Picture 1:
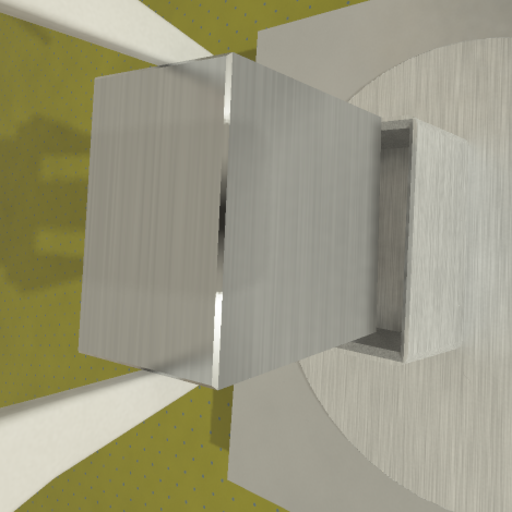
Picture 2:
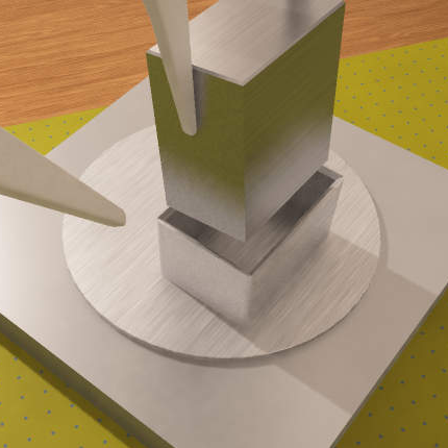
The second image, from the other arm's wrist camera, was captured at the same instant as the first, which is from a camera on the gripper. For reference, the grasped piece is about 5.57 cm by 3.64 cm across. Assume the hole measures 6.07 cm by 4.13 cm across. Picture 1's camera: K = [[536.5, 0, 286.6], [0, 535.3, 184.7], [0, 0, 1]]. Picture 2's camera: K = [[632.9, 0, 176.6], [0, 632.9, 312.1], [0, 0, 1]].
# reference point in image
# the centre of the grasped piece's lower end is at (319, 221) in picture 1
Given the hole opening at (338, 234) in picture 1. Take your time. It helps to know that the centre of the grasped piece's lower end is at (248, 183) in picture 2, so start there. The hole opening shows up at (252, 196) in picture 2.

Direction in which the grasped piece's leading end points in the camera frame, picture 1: [0.55, 0.07, 0.83]
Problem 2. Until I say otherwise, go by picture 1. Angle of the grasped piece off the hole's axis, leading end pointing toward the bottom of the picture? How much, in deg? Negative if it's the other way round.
-2
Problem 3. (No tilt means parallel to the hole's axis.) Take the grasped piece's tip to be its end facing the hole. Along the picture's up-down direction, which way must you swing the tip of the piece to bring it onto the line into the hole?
Downward
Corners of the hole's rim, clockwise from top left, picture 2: (164, 217), (254, 134), (336, 176), (250, 269)
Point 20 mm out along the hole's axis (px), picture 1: (294, 231)
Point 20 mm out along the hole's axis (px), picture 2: (256, 159)
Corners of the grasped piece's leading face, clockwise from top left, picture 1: (272, 129), (380, 120), (374, 328), (265, 311)
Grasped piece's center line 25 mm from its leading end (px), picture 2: (248, 128)
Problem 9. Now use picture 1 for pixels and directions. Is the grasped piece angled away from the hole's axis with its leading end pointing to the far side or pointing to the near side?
Far side
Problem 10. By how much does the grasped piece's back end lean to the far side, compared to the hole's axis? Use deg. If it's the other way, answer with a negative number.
-7
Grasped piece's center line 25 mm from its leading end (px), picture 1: (267, 219)
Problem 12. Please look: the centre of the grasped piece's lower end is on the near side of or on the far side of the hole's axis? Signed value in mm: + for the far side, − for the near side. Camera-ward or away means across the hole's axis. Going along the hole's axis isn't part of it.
0
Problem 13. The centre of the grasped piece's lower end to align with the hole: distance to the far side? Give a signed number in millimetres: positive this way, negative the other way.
0
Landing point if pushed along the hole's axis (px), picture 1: (339, 223)
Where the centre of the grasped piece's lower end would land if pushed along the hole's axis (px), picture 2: (246, 201)
